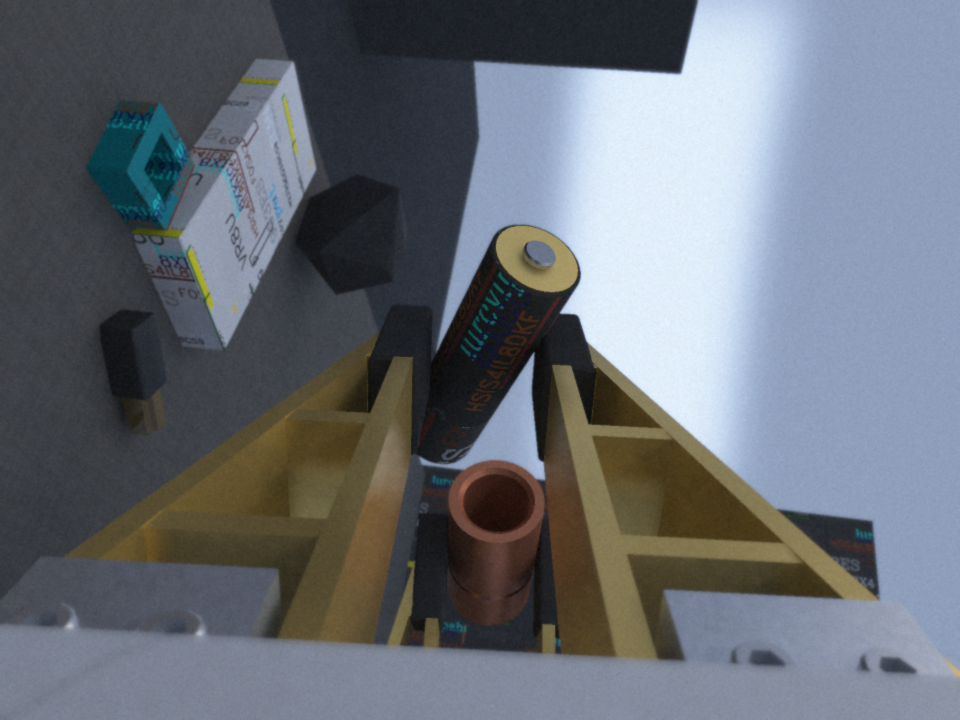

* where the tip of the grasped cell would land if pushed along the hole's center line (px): (438, 505)
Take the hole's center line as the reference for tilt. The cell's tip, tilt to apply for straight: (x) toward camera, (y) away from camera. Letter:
x
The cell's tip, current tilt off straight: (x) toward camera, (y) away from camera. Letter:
y
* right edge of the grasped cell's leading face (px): (472, 440)
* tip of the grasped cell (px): (437, 432)
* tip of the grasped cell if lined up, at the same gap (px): (503, 426)
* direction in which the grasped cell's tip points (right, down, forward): [-0.33, 0.58, 0.74]
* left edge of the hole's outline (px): (463, 498)
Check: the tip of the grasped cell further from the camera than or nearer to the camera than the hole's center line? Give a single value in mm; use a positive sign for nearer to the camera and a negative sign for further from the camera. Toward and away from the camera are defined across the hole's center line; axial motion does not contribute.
2.0
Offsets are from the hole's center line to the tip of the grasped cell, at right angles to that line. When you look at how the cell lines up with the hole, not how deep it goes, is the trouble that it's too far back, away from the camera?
No
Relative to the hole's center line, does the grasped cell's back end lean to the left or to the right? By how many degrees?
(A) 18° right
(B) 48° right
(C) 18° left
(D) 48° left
A
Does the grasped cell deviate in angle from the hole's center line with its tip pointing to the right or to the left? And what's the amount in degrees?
left, 18°
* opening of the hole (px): (496, 499)
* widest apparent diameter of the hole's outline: 67 px
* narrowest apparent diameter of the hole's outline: 57 px
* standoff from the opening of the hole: 26.5 mm
